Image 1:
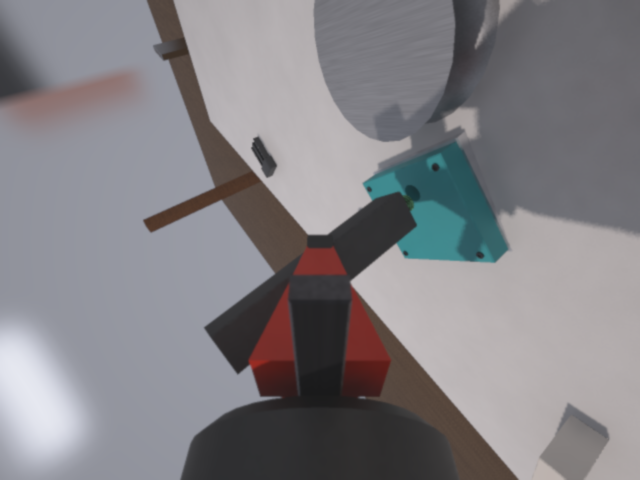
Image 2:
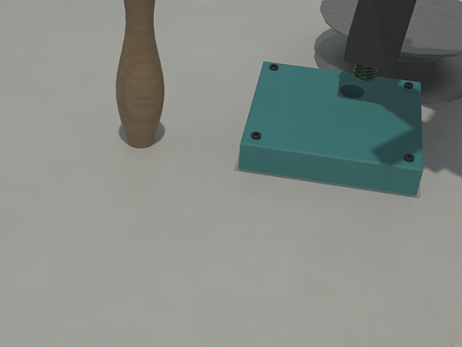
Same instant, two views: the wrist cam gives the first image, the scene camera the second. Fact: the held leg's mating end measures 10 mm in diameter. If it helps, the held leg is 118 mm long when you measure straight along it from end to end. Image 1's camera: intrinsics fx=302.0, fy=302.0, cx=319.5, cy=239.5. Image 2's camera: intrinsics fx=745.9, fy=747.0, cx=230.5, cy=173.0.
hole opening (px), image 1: (412, 193)
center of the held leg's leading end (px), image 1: (407, 202)
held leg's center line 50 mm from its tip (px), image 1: (343, 252)
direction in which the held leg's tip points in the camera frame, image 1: [0.73, -0.53, 0.43]
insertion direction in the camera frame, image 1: [0.76, -0.56, 0.34]
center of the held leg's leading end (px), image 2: (363, 76)
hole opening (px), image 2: (352, 91)
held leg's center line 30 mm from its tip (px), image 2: (382, 12)
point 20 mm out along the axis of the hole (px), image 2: (359, 51)
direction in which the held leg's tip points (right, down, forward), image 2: [-0.15, 0.76, 0.63]
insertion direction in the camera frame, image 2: [-0.05, 0.77, 0.64]
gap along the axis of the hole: 9.1 mm
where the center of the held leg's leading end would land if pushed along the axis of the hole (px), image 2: (360, 94)
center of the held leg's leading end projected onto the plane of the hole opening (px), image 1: (417, 194)
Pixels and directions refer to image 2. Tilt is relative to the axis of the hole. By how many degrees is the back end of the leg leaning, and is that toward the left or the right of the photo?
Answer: 5.5°, toward the right.
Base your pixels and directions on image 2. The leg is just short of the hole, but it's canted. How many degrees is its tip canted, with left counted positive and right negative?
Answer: +5.5°
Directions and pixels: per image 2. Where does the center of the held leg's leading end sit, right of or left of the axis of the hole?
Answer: right
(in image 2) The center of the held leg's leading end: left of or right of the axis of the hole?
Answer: right
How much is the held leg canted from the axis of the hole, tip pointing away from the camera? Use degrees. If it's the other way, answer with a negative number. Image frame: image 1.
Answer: 5.7
